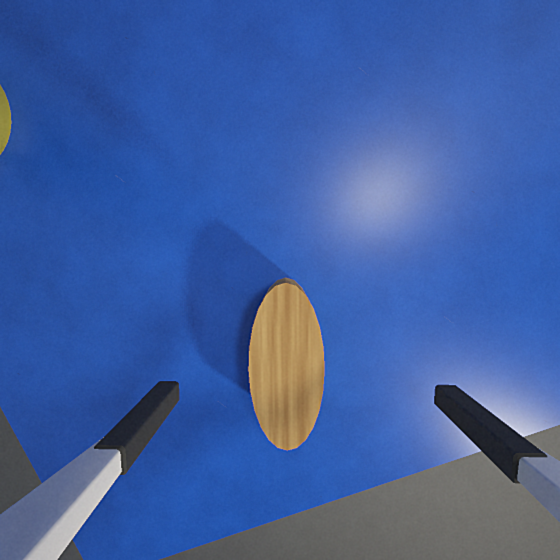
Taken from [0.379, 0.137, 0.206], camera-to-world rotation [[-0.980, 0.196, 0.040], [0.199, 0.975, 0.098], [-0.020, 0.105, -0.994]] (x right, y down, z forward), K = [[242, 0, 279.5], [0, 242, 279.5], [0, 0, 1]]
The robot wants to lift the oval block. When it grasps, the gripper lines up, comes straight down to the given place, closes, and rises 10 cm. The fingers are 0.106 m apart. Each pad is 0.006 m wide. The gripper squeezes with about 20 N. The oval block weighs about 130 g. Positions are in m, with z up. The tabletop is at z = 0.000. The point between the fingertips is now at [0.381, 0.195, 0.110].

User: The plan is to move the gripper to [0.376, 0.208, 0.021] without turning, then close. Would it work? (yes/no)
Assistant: yes
